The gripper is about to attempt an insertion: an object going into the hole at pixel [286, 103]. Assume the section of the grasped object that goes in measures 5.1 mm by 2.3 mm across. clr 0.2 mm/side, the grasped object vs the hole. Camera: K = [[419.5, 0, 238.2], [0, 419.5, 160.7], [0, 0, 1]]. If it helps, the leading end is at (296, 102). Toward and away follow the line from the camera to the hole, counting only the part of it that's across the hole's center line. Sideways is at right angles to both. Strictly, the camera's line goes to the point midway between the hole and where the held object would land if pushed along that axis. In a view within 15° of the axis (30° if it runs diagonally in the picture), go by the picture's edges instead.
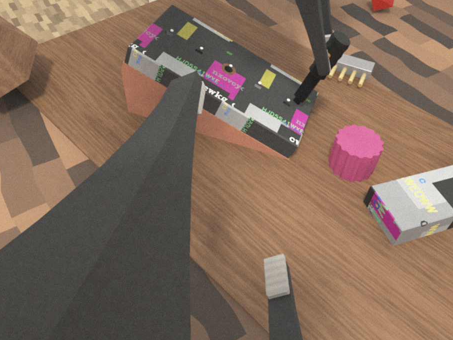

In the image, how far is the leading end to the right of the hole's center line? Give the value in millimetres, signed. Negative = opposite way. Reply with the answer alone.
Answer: 4.6
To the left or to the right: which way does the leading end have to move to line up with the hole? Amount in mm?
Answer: 4.6 mm left
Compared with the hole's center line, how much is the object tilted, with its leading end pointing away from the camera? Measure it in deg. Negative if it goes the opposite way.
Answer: 8.5
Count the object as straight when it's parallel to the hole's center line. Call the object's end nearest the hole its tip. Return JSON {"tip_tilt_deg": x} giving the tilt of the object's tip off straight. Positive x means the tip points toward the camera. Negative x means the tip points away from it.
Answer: {"tip_tilt_deg": -8.5}
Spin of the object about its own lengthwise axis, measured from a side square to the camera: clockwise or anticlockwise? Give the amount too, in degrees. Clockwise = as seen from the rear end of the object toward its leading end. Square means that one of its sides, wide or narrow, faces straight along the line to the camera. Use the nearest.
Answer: Can't tell exactly from this view: probably between 47.0° clockwise and 1.0° anticlockwise. A closer look or another angle would help.
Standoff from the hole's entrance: 0.8 mm
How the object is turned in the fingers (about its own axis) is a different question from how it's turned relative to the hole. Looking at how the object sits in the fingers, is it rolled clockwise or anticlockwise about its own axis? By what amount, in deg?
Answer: Can't tell exactly from this view: somewhere between 39.0° clockwise and 10.0° anticlockwise. I'd look again from closer, or from another side.
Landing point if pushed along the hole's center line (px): (295, 102)
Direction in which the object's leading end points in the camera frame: [-0.29, 0.45, 0.84]
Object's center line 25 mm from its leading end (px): (312, 79)
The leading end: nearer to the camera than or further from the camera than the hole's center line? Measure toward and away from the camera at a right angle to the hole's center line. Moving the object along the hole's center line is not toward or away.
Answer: Further
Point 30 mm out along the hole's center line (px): (308, 72)
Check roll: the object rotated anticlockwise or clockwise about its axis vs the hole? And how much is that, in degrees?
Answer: Unclear from this view: somewhere between 38.0° clockwise and 10.0° anticlockwise. A closer look or another angle would help.
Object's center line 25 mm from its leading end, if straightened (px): (315, 76)
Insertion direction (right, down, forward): [-0.37, 0.54, 0.76]
